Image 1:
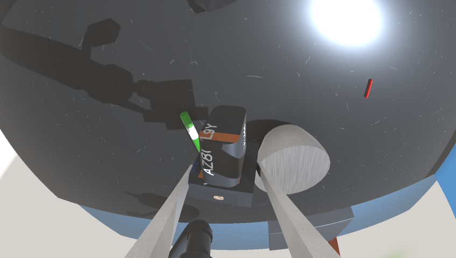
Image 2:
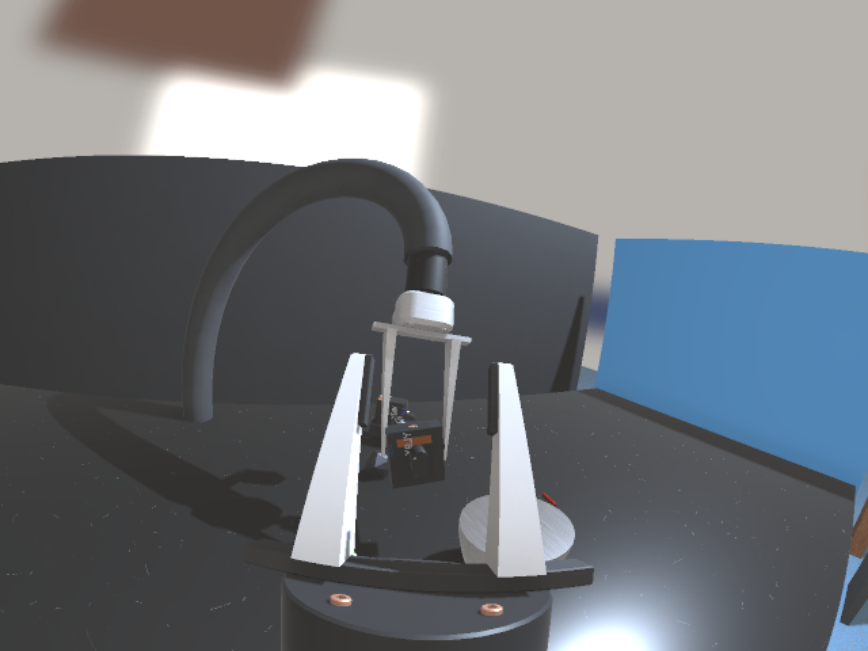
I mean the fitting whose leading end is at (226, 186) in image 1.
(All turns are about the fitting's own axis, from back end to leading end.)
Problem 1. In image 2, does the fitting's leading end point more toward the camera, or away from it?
toward

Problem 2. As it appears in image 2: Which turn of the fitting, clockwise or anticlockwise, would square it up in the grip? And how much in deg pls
clockwise, 14°
